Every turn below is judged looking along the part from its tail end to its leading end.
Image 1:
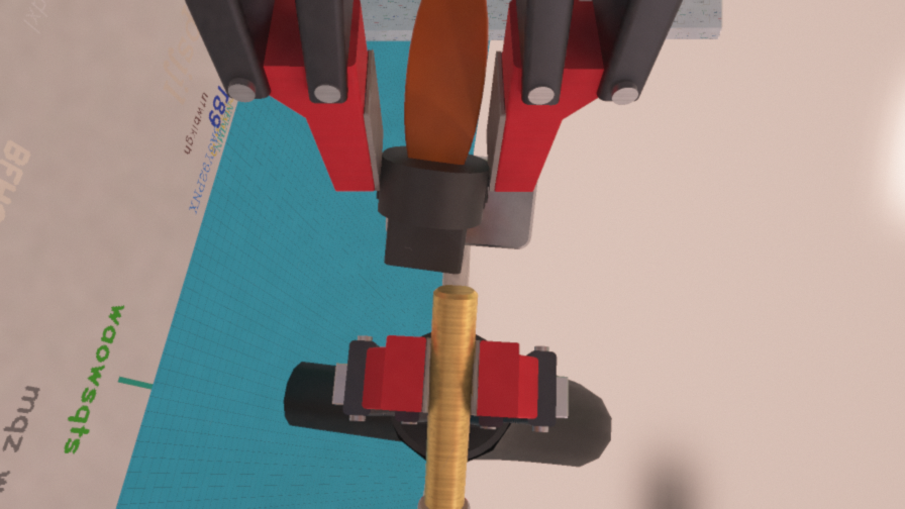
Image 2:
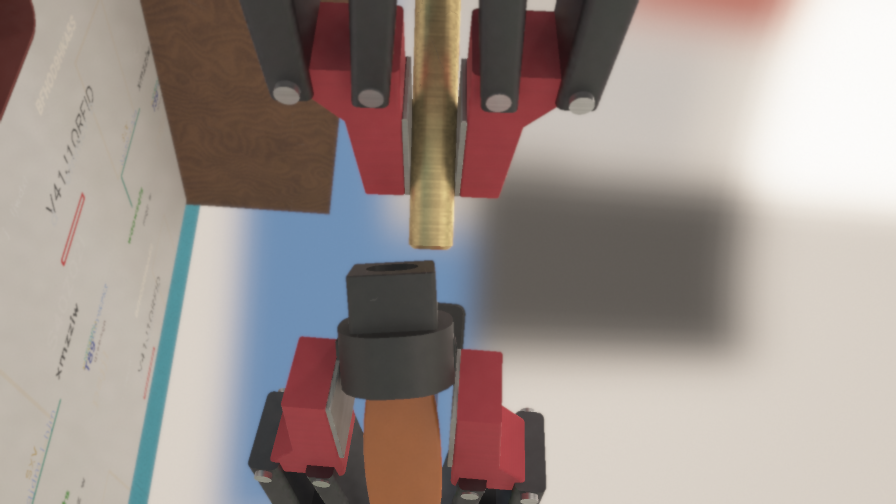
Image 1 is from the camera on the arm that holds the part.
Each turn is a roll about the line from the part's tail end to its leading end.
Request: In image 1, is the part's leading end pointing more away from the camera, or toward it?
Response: away
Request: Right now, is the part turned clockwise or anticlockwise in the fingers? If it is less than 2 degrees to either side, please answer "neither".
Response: clockwise
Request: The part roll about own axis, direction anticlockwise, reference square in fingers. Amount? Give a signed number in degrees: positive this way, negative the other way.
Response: -4.3
